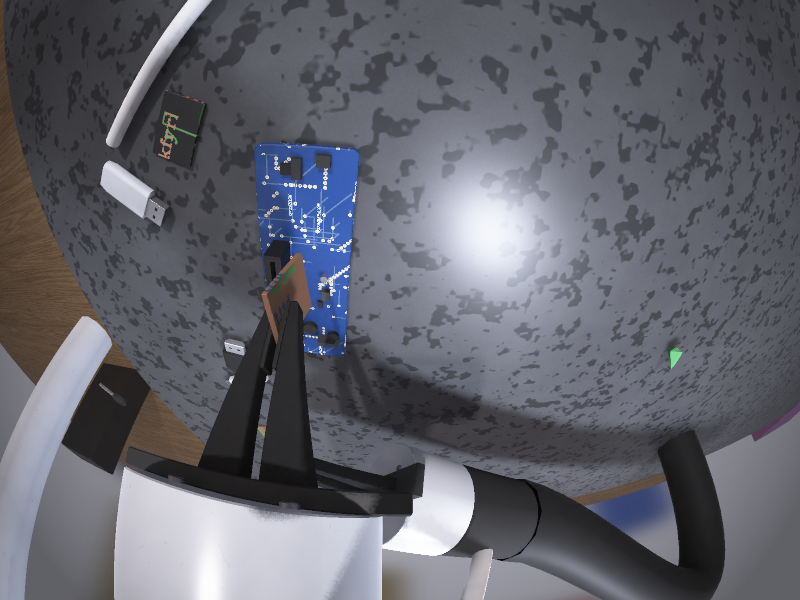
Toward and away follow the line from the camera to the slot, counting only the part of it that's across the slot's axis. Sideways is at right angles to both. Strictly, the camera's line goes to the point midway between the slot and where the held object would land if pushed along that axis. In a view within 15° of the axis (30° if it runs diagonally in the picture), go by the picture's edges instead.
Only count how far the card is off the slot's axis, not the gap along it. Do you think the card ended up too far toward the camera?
Yes

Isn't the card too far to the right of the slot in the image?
Yes

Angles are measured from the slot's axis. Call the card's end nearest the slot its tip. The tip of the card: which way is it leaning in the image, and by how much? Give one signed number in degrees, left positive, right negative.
-8°

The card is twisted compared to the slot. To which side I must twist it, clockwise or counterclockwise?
Clockwise

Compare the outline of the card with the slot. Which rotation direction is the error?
Counterclockwise

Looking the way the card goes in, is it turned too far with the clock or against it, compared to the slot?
Against it

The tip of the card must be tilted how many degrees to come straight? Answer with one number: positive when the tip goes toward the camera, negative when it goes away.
+6°
